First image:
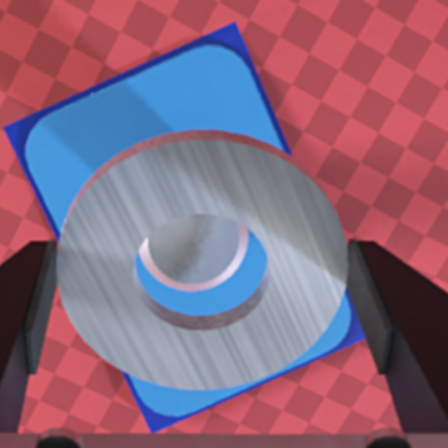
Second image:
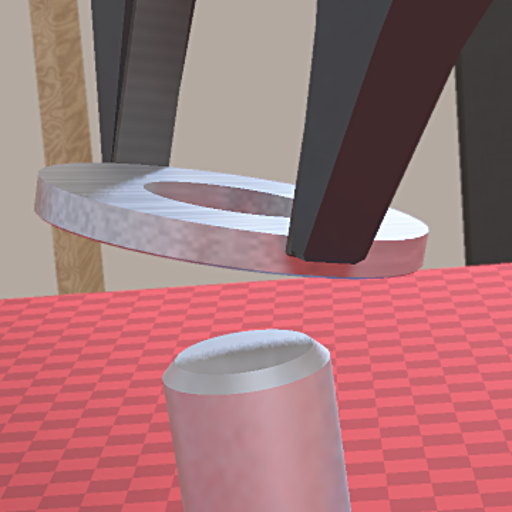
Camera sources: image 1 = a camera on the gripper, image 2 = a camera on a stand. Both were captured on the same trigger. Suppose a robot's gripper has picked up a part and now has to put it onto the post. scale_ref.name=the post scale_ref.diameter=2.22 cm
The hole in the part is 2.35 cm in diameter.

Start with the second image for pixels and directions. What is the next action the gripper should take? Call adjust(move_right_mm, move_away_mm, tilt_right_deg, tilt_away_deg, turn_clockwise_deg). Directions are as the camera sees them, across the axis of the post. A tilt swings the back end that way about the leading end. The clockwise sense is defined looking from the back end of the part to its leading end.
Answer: adjust(-0.3, -0.1, -16, -4, 0)
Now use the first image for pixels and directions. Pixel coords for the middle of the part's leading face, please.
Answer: (200, 260)
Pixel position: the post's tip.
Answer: (193, 239)
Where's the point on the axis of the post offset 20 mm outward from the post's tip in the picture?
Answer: (203, 264)
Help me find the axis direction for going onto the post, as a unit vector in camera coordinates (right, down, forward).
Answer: [-0.05, -0.15, 0.99]
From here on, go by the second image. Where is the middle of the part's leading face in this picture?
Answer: (229, 235)
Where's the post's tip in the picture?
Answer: (244, 351)
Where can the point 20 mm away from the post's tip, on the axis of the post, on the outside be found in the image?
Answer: (222, 202)
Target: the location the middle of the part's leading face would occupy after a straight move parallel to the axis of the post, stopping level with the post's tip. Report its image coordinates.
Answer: (246, 350)
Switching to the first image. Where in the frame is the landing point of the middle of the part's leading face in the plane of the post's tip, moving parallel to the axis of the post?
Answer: (193, 240)
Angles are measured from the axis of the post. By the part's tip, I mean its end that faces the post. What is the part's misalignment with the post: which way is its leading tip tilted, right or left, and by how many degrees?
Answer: Right, 3 degrees
